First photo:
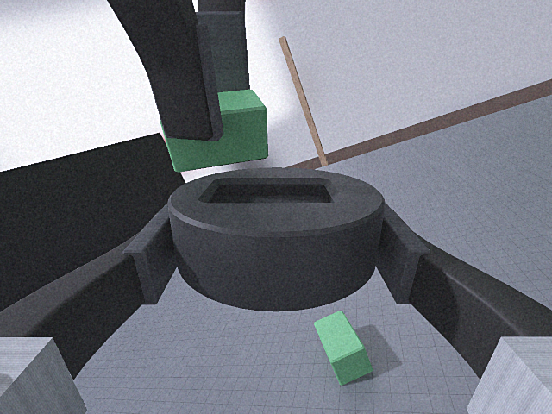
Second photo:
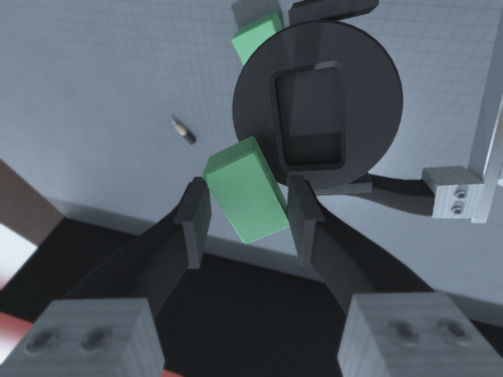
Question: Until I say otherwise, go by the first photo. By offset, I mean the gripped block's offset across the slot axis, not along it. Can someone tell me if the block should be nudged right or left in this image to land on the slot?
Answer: It should be nudged right.

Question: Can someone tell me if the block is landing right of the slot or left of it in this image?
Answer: It's landing left of it.

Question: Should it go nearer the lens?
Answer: Yes

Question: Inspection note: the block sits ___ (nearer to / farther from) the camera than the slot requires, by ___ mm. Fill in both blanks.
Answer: Farther from, 30.6 mm

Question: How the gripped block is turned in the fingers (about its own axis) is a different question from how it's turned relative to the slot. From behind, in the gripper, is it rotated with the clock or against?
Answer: against

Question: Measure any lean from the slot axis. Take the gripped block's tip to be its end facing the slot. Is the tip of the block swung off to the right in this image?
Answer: Yes.

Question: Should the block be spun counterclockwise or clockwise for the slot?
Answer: Clockwise

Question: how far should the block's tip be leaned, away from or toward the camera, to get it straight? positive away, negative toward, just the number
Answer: -19°

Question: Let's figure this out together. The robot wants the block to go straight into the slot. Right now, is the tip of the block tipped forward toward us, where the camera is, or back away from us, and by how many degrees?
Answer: Back away from us, 19 degrees.

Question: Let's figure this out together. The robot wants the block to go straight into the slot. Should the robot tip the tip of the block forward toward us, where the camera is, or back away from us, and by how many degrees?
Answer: Forward toward us, 19 degrees.
